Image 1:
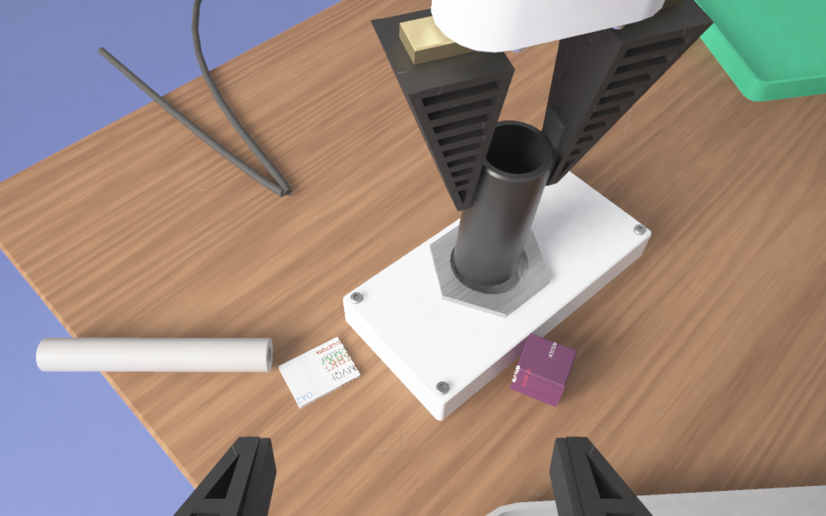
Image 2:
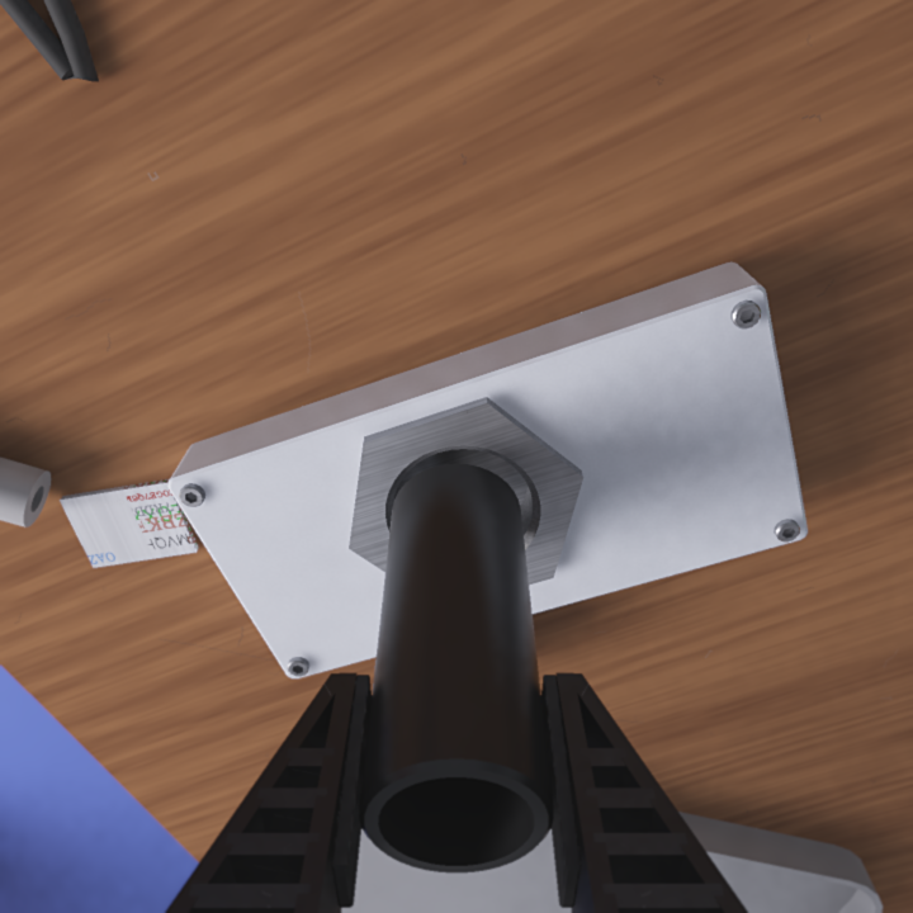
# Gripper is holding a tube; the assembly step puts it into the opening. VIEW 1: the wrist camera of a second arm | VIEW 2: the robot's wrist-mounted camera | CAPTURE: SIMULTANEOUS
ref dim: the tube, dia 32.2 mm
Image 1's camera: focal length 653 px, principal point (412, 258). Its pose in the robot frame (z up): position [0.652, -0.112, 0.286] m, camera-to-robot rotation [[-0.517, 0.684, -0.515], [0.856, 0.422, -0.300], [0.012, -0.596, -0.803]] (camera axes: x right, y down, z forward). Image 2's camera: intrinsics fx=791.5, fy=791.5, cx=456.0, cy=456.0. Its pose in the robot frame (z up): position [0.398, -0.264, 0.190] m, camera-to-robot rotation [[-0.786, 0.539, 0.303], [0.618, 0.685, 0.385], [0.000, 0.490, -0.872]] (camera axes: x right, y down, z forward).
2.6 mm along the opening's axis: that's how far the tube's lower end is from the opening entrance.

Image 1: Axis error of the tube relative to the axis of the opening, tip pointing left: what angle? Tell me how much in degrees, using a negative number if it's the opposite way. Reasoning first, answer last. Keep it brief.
Tip at (486, 257)
50 mm back along its center line: (501, 196)
If it were straight, that would be at (497, 189)
The difference has a component of 5.2 px right
At about 2.32 px/mm, that's 5.2 / 2.32 = 2.2 mm
Its back end leans asin(2.2 / 50) = 3° that way, so its tip points left
Answer: 3
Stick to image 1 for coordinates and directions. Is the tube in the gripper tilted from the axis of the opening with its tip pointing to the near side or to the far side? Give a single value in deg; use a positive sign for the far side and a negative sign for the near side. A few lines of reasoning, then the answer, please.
If it were straight, the tube would be seen about 37° from end-on
It's seen about 33° from end-on
Its back end leans 37 - 33 = 4° to the near side, so its tip points to the far side
Answer: 4
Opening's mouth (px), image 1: (489, 261)
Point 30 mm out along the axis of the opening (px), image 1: (496, 223)
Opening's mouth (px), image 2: (463, 514)
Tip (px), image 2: (456, 516)
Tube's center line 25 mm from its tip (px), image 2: (456, 586)
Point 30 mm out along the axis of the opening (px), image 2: (464, 589)
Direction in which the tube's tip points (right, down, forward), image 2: [0.00, -0.56, 0.83]
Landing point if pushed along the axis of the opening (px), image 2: (456, 511)
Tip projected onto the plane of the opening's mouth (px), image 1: (485, 261)
